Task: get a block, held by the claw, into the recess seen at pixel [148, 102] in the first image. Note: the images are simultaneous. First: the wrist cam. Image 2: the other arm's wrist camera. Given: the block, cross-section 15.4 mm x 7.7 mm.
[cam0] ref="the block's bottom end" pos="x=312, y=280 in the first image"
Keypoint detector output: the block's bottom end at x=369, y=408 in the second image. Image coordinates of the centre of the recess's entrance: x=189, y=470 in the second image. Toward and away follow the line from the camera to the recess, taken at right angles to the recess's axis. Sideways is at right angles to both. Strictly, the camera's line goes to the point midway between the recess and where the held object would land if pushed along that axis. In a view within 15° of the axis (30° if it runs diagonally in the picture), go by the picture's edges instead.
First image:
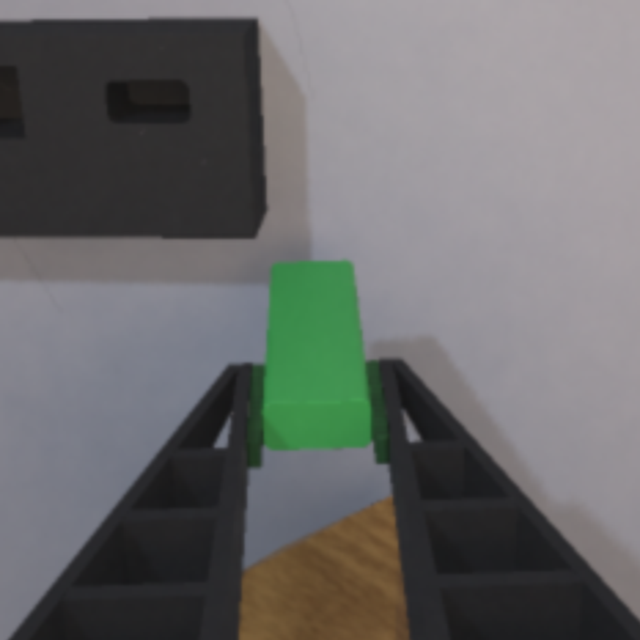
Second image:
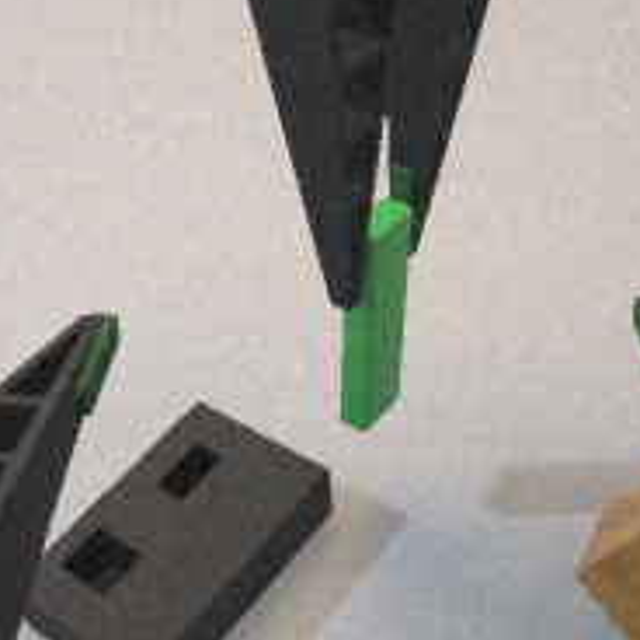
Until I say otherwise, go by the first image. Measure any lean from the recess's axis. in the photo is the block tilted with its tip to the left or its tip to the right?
left
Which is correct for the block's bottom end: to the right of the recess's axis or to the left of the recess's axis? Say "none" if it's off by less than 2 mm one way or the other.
right
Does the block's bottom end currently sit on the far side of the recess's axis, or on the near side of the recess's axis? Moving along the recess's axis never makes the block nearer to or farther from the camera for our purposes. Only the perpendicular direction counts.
far side
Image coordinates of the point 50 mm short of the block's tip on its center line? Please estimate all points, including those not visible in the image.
x=317, y=415
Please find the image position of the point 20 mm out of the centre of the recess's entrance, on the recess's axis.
x=120, y=130
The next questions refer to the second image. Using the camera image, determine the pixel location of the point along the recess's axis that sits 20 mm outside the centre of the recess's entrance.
x=176, y=415
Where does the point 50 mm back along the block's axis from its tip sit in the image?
x=378, y=230
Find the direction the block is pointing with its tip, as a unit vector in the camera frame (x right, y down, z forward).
[-0.04, 0.84, 0.54]
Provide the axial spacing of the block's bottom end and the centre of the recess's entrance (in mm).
12 mm
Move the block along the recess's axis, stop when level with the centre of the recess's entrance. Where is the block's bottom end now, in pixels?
x=370, y=440
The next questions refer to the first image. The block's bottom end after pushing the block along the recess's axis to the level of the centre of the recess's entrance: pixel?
x=318, y=257
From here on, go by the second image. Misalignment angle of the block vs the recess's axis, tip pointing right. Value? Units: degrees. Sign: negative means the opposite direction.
-4
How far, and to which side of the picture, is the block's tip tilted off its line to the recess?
4° to the left
